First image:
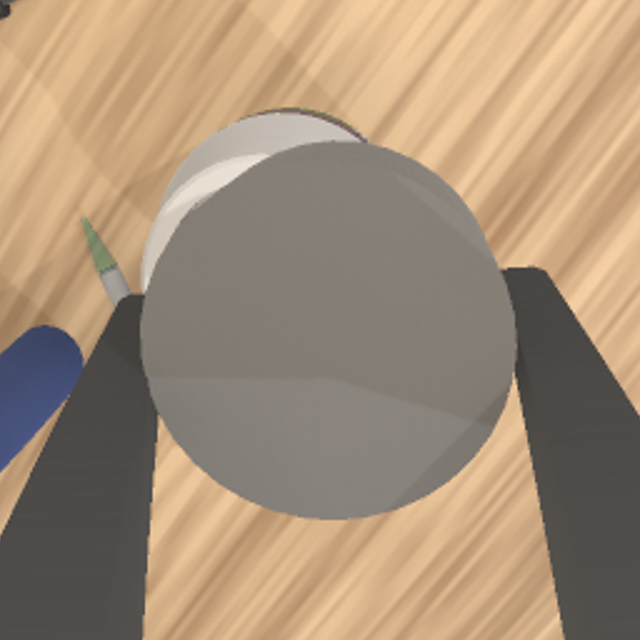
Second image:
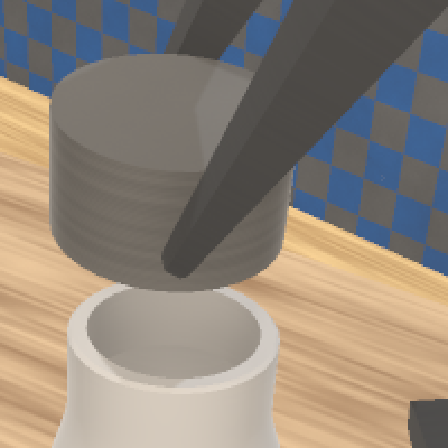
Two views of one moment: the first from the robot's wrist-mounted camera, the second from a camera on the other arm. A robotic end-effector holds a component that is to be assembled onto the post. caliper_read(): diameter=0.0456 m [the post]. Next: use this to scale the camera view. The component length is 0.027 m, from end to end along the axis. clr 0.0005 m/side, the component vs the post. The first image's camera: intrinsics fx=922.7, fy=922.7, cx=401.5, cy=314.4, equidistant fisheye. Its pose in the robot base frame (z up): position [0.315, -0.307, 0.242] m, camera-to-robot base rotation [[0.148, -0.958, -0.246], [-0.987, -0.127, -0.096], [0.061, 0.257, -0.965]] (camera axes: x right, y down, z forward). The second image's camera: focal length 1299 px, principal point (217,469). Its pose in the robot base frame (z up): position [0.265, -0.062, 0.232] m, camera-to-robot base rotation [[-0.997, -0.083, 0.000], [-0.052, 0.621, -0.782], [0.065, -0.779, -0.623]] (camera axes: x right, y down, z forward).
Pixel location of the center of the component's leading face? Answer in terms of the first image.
(339,298)

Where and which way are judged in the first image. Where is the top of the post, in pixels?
(265,282)

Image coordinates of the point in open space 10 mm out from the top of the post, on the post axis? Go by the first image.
(260,295)

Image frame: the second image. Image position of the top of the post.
(174,328)

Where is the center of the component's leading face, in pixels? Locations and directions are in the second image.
(167,225)

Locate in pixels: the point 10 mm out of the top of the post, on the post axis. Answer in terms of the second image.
(176,288)

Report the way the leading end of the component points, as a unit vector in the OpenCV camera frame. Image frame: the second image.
[-0.09, 0.74, 0.67]

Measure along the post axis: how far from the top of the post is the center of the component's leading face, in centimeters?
1.7 cm

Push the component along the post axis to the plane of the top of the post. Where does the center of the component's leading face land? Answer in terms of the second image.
(164,296)

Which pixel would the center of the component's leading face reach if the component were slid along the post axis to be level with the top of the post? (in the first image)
(339,274)

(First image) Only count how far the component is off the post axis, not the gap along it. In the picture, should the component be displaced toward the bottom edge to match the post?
Yes

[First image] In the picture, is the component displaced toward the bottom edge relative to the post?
No

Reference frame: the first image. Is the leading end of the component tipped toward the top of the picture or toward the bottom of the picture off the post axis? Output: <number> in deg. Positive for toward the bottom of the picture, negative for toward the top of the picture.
-1
